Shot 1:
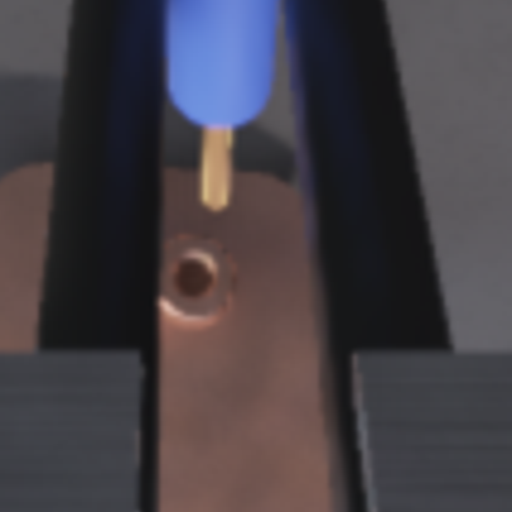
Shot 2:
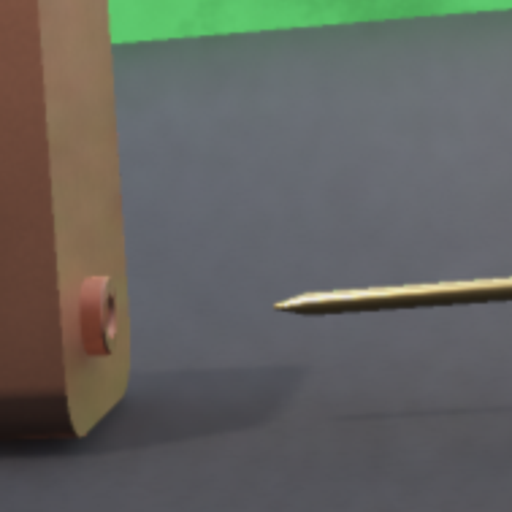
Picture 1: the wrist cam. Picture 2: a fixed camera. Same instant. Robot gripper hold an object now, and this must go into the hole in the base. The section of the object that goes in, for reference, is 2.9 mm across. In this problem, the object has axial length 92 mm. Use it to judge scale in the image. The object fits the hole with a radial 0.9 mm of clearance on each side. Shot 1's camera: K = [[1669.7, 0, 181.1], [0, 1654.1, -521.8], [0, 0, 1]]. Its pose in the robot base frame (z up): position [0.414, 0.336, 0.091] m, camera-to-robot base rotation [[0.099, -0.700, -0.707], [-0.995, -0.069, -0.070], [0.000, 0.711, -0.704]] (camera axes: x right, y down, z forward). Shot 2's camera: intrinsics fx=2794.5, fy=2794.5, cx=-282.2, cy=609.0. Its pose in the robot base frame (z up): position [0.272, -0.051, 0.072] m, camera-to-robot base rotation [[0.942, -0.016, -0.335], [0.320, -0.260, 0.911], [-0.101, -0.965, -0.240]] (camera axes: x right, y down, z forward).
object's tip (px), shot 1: (214, 209)
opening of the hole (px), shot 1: (194, 275)
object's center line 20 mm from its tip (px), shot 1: (217, 138)
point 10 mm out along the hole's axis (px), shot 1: (202, 245)
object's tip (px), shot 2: (273, 307)
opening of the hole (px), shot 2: (110, 315)
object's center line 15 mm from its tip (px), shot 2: (391, 298)
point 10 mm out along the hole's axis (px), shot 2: (186, 311)
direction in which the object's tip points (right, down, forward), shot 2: [-0.97, 0.05, 0.25]
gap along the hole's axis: 21 mm
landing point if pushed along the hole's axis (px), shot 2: (110, 315)
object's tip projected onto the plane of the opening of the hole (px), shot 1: (195, 275)
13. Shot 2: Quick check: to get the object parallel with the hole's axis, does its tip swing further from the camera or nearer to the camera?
further
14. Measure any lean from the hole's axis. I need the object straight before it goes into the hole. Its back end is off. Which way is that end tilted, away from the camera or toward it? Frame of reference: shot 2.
Away from the camera.
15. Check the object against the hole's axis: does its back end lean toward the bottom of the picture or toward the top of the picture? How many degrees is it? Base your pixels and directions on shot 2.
1° up
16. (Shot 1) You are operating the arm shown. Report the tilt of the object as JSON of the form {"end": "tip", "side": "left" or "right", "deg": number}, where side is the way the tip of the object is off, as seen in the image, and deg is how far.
{"end": "tip", "side": "right", "deg": 5}
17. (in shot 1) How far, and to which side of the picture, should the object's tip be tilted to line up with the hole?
5° to the left
